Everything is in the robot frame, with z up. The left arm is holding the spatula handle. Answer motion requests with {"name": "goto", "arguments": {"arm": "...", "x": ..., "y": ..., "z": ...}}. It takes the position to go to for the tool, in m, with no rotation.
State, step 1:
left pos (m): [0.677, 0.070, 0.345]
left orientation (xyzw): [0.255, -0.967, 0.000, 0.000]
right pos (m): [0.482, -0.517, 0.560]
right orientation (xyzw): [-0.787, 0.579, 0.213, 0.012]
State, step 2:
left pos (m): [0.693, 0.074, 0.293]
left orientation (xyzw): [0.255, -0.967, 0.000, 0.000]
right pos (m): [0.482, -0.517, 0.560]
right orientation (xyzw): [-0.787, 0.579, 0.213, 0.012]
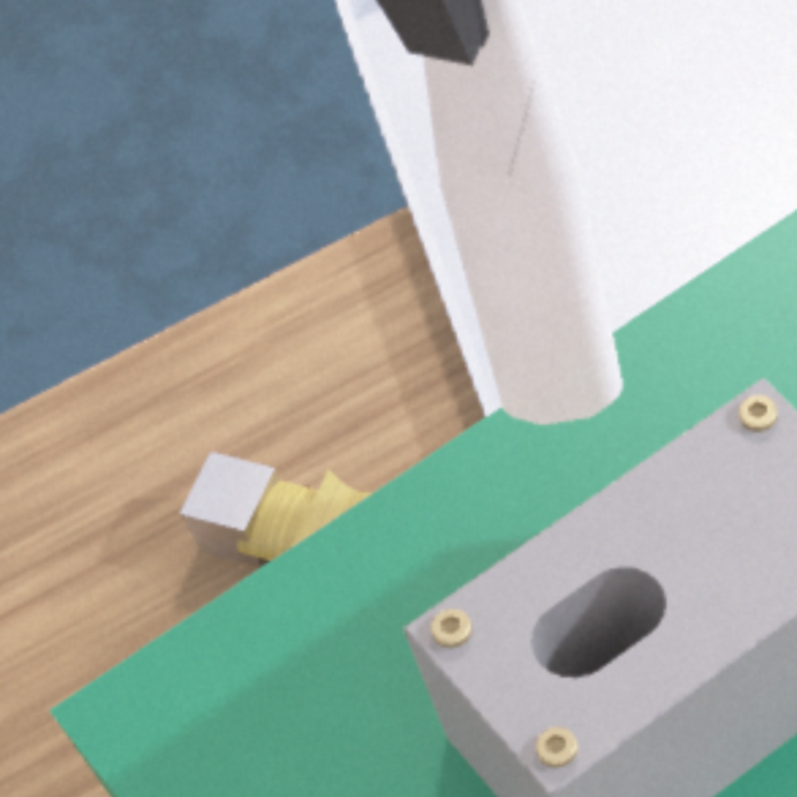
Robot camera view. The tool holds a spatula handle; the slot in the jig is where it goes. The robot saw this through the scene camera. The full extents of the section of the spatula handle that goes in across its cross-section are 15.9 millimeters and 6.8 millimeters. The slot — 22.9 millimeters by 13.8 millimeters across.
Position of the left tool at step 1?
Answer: [0.677, 0.070, 0.345]

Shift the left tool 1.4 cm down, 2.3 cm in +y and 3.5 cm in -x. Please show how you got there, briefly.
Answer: Now at [0.693, 0.074, 0.293]
Move by [-0.035, 0.023, -0.014]
x: 0.693 - 0.035 = 0.658
y: 0.074 + 0.023 = 0.097
z: 0.293 - 0.014 = 0.279
So: {"name": "goto", "arguments": {"arm": "left", "x": 0.658, "y": 0.097, "z": 0.279}}
